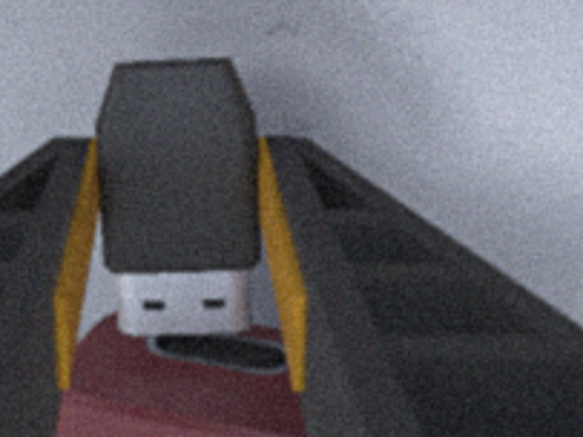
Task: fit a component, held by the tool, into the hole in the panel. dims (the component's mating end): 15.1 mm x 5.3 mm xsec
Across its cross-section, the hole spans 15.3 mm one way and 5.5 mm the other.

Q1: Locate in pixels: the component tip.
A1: (185, 326)

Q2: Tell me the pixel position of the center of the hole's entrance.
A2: (219, 349)

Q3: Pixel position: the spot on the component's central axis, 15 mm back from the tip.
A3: (179, 196)

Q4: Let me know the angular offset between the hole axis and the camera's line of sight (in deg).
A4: 61

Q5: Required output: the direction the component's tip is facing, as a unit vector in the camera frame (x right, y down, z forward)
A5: [0.05, 0.99, 0.12]

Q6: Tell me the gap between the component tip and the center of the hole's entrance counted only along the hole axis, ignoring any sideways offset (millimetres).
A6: 3

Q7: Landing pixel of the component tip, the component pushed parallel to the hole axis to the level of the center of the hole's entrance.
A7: (185, 346)

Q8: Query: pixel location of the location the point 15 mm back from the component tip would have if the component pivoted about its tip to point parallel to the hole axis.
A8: (184, 201)

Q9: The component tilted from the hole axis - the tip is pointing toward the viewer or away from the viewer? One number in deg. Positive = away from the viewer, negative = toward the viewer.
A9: -6

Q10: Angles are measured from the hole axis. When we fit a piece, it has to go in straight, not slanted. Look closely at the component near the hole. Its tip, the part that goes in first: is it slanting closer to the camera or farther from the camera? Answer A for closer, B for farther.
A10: A

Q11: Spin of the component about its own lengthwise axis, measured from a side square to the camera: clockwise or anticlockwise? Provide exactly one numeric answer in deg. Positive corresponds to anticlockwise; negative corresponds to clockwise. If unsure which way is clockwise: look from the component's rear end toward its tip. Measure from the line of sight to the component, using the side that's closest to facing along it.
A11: -1

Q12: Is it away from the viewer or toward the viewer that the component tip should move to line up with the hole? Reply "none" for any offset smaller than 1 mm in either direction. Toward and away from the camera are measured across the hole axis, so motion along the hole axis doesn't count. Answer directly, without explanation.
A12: none

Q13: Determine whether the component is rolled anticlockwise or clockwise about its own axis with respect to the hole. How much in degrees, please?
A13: 19° anticlockwise

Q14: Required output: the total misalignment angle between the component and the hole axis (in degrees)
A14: 6
